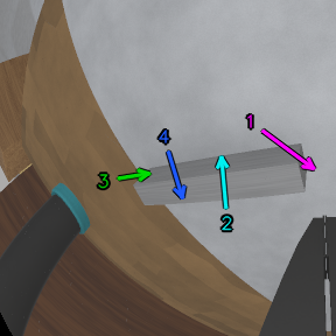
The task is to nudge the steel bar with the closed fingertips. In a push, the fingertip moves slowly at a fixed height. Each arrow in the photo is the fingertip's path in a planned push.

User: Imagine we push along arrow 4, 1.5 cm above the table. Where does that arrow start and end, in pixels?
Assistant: From [168, 152] to [182, 197]

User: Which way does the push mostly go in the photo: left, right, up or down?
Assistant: down

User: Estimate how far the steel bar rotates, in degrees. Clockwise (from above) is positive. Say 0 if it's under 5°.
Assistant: -26
